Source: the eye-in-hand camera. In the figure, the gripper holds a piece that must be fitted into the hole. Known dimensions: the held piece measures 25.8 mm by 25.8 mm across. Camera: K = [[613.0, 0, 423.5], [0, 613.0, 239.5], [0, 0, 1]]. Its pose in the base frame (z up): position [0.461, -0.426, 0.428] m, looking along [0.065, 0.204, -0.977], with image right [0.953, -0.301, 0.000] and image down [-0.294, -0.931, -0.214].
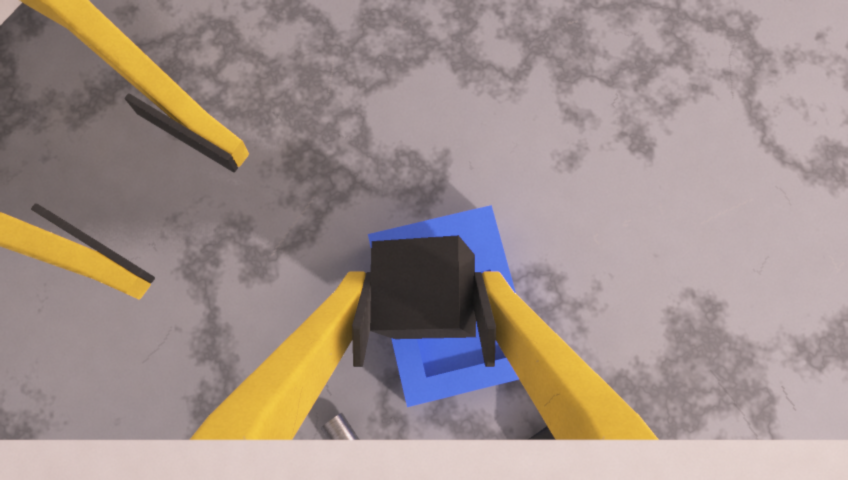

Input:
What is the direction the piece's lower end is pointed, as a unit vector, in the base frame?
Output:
[0.24, -0.13, -0.96]
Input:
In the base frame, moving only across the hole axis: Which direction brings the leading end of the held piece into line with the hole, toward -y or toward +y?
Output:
-y
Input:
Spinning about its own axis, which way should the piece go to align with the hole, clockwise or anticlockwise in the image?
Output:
It should go anticlockwise.
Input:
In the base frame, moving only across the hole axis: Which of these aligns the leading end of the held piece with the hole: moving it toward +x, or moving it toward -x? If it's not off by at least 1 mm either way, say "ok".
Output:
+x
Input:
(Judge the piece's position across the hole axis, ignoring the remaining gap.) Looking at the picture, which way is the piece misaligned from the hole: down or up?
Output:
Up
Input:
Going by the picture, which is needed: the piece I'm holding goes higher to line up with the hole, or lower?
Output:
lower
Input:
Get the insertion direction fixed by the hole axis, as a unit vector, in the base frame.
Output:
[0.00, 0.00, -1.00]
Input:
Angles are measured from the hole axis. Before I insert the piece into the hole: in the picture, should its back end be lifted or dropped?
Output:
Dropped
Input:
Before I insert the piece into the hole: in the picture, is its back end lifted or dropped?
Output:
Lifted
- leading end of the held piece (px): (435,297)
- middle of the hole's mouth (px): (458,322)
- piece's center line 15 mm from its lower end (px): (422,288)
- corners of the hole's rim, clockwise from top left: (405,289), (490,269), (513,355), (426,377)
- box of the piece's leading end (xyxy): [395, 254, 476, 339]
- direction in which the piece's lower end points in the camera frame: [0.27, 0.25, 0.93]
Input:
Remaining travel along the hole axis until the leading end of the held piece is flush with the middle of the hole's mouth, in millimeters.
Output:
Hard to tell when looking along the axis: probably 0 to 21 mm. A side view would settle it.
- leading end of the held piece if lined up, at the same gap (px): (461,319)
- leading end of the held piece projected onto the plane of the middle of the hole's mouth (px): (434,301)
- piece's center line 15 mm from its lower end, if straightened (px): (436,290)
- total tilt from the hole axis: 16°
